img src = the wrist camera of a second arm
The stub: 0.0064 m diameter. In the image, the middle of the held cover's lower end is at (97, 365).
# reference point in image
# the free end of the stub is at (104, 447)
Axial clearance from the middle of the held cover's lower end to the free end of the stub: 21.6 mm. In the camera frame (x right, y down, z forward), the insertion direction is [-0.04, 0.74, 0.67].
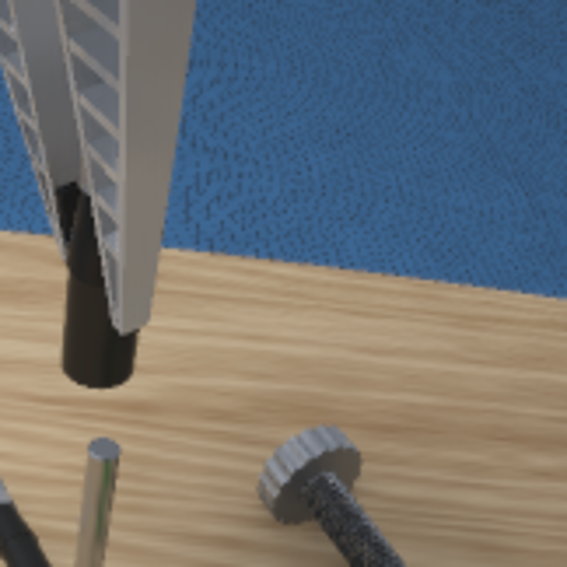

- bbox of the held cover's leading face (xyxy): [61, 341, 133, 390]
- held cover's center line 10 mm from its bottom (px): (102, 322)
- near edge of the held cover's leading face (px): (94, 390)
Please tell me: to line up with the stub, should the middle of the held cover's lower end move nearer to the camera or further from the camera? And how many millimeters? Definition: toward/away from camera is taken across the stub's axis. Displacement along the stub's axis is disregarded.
further, 1.2 mm
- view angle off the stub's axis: 45°
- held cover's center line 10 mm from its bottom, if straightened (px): (102, 322)
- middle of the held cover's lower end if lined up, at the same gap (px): (115, 363)
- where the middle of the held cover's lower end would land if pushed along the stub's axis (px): (87, 449)
